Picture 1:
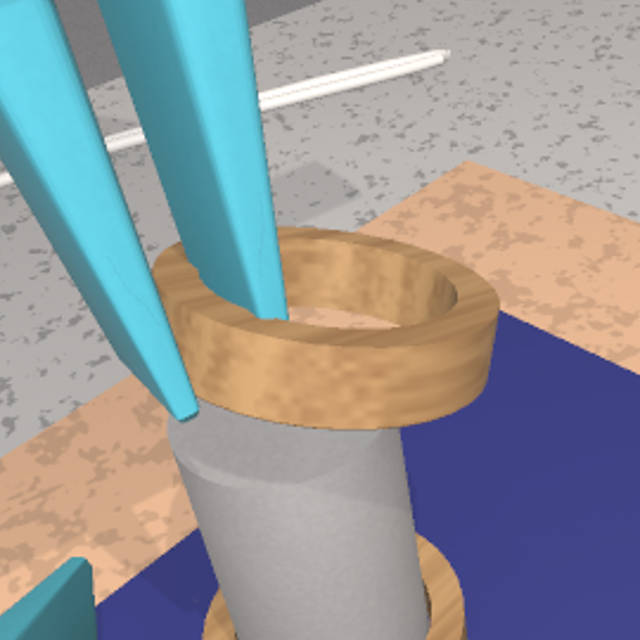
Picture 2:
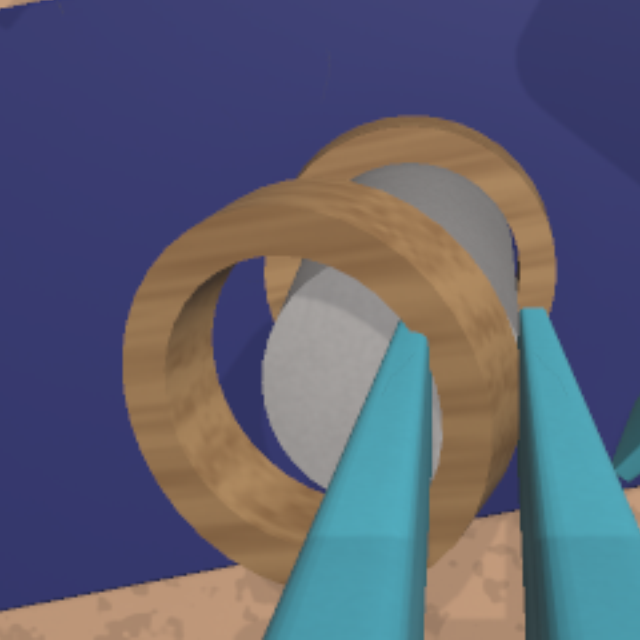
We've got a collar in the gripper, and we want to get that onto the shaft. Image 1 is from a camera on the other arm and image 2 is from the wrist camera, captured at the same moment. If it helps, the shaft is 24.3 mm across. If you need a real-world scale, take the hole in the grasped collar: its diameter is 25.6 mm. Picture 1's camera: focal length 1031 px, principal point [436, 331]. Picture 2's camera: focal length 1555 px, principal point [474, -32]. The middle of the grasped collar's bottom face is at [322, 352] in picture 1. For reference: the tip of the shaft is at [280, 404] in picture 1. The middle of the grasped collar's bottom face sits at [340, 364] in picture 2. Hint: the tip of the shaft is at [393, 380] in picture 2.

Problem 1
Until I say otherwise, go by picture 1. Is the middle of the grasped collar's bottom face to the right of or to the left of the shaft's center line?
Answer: right
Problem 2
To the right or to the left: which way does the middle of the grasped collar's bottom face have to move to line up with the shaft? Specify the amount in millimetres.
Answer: left, 5.4 mm
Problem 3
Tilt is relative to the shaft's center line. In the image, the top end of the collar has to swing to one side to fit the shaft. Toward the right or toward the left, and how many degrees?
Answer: Toward the left, 17°
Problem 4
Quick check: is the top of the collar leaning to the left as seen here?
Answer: No.
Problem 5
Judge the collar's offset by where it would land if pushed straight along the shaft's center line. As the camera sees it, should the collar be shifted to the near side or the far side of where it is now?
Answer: the far side
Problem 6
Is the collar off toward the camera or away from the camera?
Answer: toward the camera
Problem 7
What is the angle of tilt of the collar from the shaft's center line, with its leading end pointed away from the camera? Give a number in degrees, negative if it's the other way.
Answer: -14
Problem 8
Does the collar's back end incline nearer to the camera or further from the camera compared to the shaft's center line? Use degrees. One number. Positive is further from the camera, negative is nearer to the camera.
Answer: 14
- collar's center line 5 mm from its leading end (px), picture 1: [327, 307]
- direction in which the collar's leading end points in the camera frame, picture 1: [-0.14, 0.92, 0.36]
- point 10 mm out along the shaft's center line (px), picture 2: [387, 419]
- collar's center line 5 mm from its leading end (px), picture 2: [315, 388]
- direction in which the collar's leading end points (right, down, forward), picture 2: [0.35, -0.17, 0.92]
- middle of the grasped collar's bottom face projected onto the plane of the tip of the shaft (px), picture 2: [347, 338]
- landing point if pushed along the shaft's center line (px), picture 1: [333, 404]
